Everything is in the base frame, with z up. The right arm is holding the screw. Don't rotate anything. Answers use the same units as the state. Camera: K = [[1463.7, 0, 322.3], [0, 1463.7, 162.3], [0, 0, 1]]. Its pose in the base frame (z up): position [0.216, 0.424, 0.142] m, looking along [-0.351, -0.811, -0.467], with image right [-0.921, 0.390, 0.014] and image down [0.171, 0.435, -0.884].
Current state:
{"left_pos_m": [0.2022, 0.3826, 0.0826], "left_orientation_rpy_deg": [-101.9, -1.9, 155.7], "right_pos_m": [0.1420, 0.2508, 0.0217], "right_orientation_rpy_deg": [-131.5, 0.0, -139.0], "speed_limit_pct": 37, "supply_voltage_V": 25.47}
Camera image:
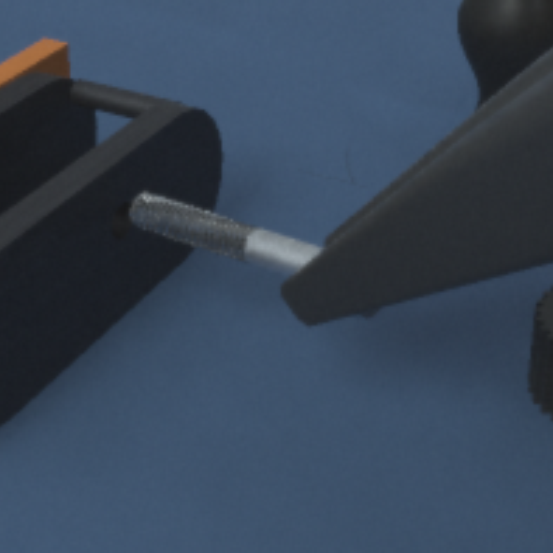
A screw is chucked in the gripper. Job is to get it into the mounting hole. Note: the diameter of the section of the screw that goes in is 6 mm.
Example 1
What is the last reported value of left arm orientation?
[-101.9, -1.9, 155.7]
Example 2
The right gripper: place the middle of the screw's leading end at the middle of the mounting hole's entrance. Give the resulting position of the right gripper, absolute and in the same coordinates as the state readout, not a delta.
[0.1445, 0.2480, 0.0185]
